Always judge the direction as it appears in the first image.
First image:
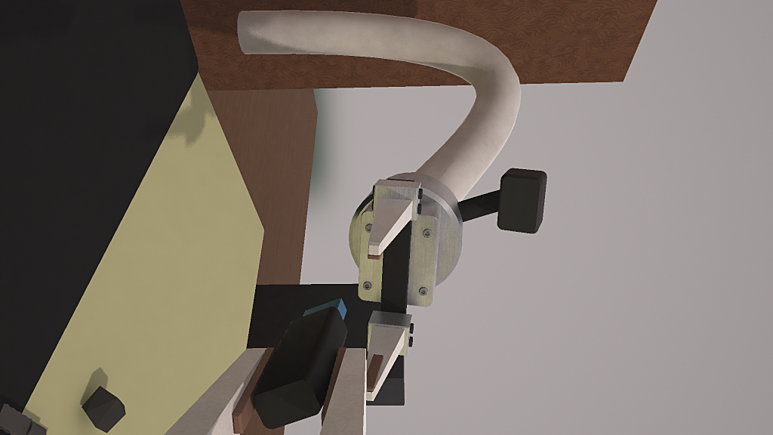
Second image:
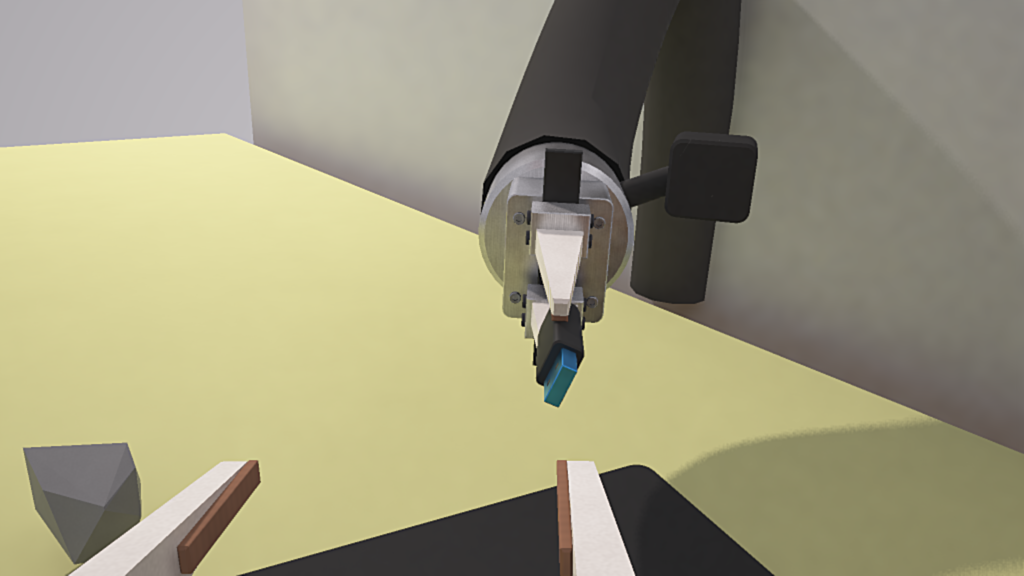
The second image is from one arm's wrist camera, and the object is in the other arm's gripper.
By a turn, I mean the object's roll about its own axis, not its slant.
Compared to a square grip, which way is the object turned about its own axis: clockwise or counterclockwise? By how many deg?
Counterclockwise, 21.0°
